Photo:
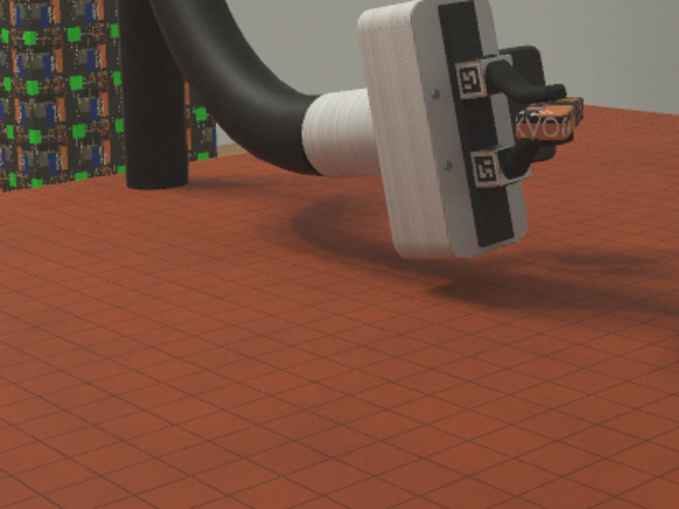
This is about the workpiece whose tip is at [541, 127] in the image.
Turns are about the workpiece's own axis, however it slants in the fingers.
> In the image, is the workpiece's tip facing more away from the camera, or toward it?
Toward

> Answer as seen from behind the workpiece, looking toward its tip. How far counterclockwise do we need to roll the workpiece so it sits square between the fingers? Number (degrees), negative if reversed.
-9.0
